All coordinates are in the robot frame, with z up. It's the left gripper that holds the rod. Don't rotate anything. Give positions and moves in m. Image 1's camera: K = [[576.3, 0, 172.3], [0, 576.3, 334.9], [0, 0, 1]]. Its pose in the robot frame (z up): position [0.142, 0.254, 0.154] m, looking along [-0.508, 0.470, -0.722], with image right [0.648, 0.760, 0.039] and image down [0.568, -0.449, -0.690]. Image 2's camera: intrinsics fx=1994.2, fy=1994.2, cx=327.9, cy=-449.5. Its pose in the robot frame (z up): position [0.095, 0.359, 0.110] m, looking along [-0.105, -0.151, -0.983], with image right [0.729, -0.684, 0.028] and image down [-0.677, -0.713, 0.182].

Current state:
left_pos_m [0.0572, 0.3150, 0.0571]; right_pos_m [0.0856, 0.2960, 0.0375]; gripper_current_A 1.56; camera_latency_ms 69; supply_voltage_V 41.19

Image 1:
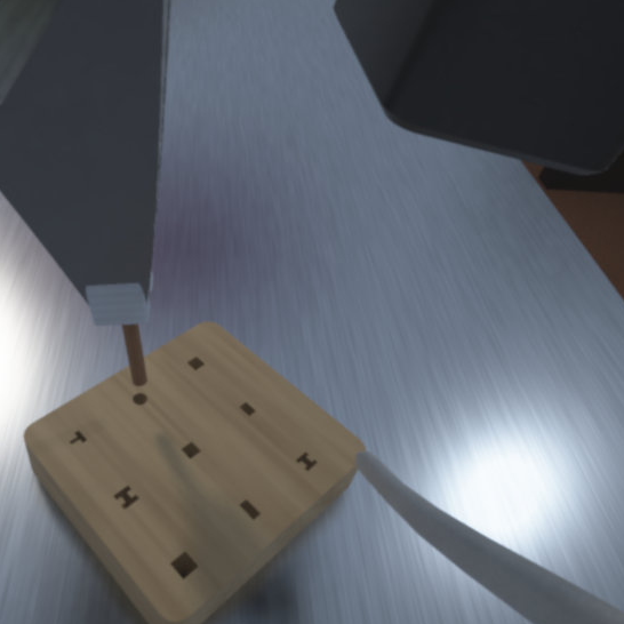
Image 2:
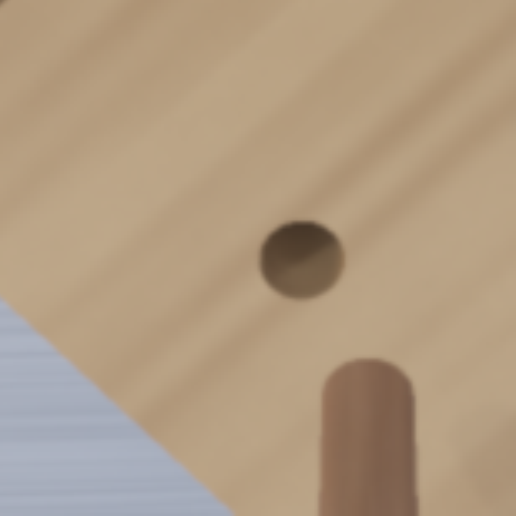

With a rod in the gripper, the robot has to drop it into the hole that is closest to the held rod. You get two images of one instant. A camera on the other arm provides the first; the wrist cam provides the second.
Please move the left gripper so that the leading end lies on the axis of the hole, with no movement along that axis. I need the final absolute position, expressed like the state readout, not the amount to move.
[0.0550, 0.3168, 0.0571]
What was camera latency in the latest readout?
69 ms
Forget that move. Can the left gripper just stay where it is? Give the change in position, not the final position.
[0.0000, 0.0000, 0.0000]
